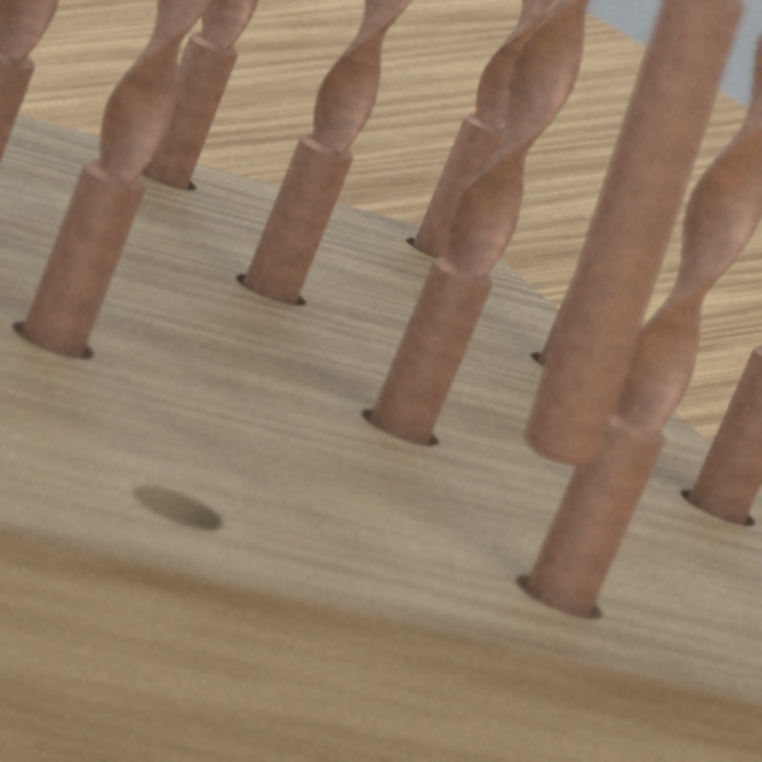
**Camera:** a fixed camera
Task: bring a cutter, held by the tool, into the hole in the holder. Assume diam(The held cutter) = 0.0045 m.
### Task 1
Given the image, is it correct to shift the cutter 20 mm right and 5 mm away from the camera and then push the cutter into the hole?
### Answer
Not yet. That move goes the wrong way. Tilt the cutter's tail end 5 degrees right and 3 degrees away from the camera, pivoting on its leading end. Shift the cutter 20 mm left and 5 mm away from the camera. Then slide it straight in.

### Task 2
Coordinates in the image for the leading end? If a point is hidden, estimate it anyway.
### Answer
(558, 452)

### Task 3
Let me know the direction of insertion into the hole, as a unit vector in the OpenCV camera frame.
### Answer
[-0.34, 0.91, 0.24]

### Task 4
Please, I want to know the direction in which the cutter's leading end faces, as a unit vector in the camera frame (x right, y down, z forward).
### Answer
[-0.25, 0.93, 0.28]

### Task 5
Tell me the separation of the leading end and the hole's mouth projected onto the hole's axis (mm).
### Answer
14 mm

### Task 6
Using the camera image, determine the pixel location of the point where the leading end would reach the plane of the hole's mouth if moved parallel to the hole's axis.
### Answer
(471, 658)

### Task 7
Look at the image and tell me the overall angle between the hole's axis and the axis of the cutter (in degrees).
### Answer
6 degrees
